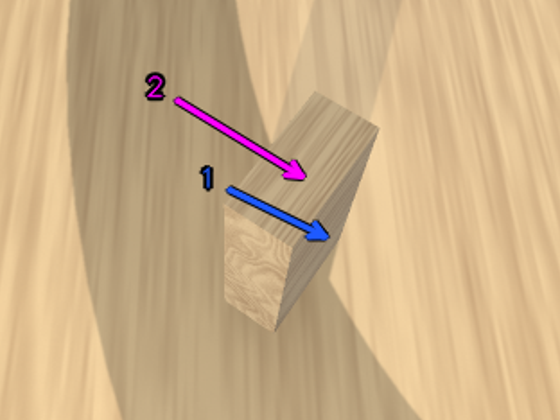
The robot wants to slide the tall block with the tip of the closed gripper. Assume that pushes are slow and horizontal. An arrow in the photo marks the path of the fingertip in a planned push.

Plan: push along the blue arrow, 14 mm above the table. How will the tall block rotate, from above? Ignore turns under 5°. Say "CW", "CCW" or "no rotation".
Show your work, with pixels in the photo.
The push goes from (229, 189) to (324, 236).
In the photo, it goes mostly right.
The center of mass is at (292, 225). Projected to the push's height, it's at (286, 254).
The push's line passes above the center of mass.
Pushing right, above the center of mass, turns it clockwise.
Answer: CW
